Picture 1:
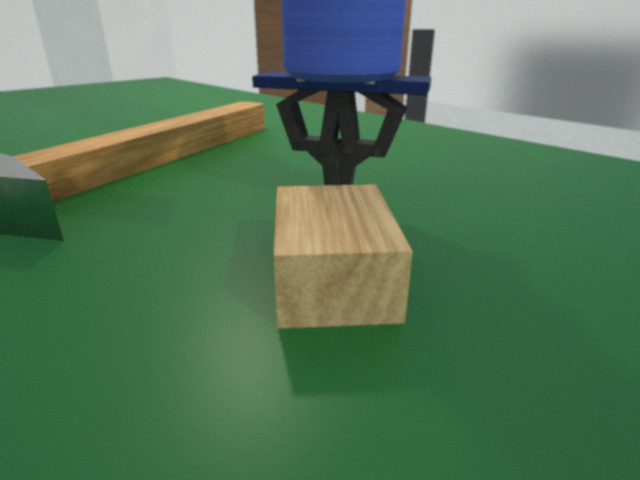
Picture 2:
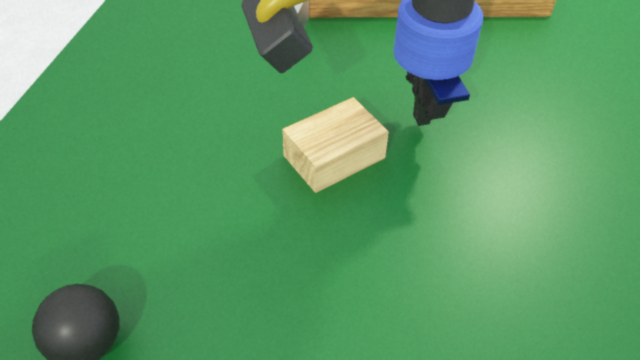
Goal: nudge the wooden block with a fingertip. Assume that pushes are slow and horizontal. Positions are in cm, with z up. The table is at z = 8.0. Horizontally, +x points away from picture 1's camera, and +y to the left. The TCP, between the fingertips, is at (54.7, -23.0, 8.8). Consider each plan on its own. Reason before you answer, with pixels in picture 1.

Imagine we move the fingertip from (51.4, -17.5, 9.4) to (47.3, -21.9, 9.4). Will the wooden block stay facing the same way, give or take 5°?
Center of mass: (333, 246)
Path: (231, 205) to (319, 243)
Looking along the push, its line passes 0.1 cm right of the center of mass.
The fingertip meets that side 47° from head-on, so it slides along it, and the force ends up left of the center of mass.
That turns it clockwise.
Answer: No.

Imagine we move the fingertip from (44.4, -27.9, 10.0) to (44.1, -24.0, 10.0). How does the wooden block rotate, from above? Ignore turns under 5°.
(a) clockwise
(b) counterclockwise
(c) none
Center of mass: (333, 246)
Path: (488, 264) to (379, 268)
Looking along the push, its line passes 2.8 cm left of the center of mass.
Pushing on the left turns it clockwise.
Answer: a

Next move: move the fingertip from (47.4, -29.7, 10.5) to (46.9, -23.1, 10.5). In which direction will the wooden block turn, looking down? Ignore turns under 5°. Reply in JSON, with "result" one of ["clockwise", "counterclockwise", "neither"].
Center of mass: (333, 246)
Path: (510, 218) to (350, 222)
Looking along the push, its line passes 0.1 cm right of the center of mass.
That leaves almost no lever to turn it.
Answer: {"result": "neither"}

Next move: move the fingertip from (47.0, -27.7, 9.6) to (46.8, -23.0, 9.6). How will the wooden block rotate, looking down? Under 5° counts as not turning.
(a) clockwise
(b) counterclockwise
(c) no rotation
Center of mass: (333, 246)
Path: (459, 240) to (345, 242)
The line of the push goes through the center of mass.
That leaves almost no lever to turn it.
Answer: c
